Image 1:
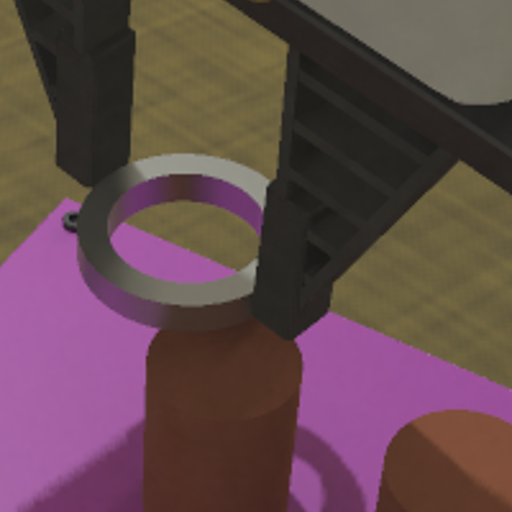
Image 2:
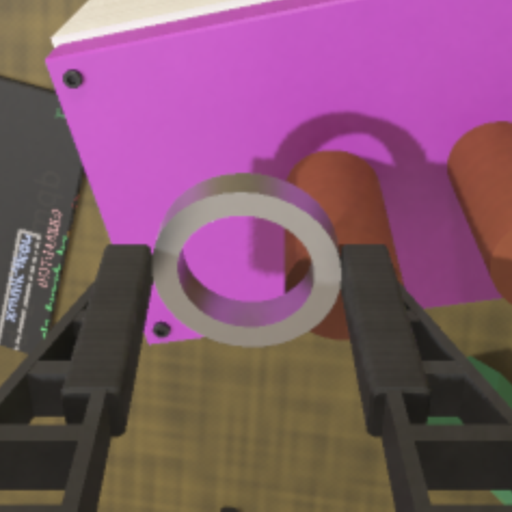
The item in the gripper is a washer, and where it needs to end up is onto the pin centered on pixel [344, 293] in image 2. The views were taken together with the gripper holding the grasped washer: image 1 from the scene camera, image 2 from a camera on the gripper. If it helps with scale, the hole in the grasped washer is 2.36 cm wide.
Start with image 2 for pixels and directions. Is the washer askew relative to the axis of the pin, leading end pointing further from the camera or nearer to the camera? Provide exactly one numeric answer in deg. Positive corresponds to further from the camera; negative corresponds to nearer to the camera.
0.0
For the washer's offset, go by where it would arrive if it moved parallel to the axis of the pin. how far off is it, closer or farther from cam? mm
closer, 11 mm
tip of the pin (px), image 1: (224, 362)
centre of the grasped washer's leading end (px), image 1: (186, 254)
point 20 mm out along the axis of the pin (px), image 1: (231, 261)
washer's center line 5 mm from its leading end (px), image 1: (187, 230)
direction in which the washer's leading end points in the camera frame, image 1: [-0.01, 0.68, 0.73]
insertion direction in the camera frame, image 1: [-0.01, 0.68, 0.73]
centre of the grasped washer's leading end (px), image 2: (247, 249)
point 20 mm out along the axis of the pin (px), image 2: (355, 394)
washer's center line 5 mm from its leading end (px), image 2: (245, 270)
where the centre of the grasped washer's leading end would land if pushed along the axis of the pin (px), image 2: (248, 242)
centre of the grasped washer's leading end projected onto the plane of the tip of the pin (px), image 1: (185, 263)
